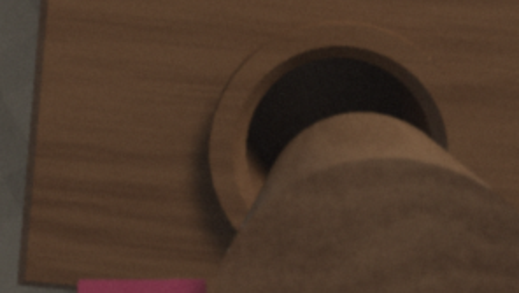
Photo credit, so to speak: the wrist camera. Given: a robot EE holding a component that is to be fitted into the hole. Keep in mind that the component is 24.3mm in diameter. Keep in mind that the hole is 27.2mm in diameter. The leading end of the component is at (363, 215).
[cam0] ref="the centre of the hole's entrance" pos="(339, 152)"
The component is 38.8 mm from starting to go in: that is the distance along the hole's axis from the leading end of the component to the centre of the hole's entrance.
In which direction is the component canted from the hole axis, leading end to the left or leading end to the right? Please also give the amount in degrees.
Right, 4°

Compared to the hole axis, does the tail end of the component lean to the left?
Yes

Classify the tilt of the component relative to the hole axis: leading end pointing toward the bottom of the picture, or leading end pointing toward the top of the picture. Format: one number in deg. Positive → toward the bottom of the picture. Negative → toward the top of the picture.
9

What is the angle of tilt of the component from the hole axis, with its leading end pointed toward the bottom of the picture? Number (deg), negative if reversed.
9

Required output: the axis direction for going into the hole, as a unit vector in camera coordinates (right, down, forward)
[0.06, -0.05, 1.00]

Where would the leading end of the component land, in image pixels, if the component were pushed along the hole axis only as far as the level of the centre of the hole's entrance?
(338, 143)

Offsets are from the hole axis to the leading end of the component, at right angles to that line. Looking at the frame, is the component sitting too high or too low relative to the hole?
Too high

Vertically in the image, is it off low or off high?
High

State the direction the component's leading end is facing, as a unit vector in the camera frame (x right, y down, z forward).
[0.13, 0.12, 0.98]

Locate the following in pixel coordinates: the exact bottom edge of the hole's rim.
(339, 245)

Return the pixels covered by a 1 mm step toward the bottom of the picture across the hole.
6.9
